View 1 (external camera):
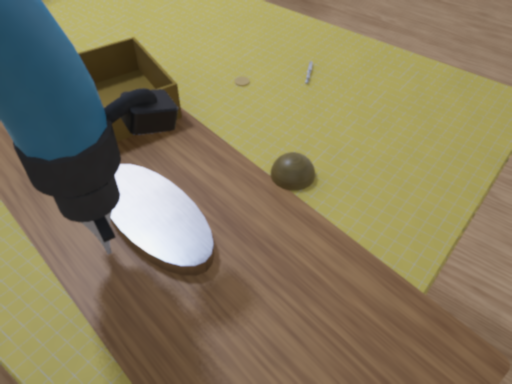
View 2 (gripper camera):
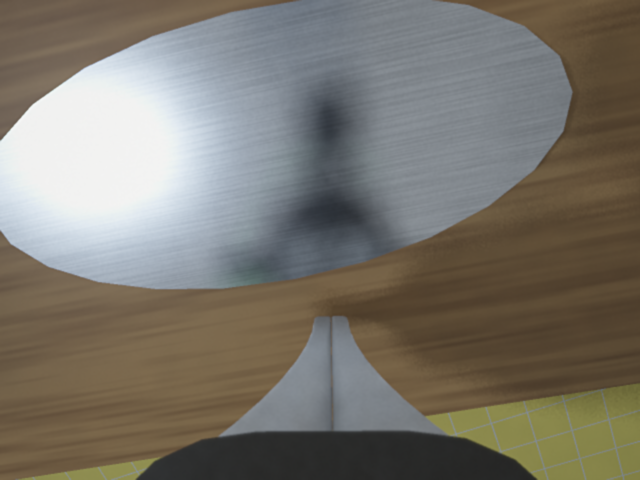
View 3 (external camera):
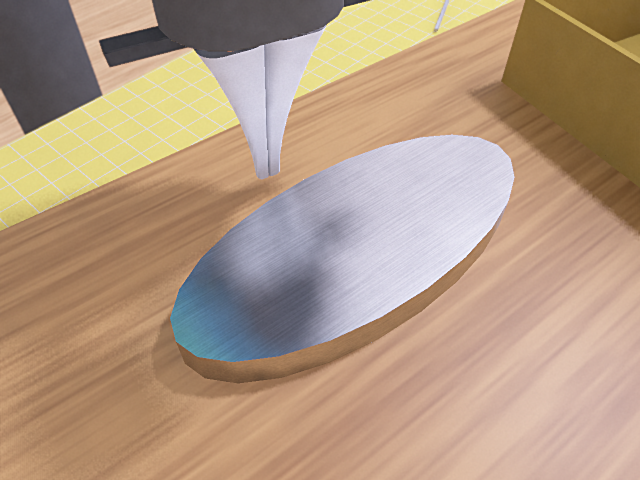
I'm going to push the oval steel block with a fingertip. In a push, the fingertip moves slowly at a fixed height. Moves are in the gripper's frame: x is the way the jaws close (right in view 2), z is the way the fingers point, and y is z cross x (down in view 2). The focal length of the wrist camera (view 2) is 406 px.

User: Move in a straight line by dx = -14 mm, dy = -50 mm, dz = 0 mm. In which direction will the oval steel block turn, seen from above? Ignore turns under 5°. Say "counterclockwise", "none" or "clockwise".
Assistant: none

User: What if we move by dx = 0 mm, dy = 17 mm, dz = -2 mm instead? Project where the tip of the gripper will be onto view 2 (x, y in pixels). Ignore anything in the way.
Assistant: [331, 365]
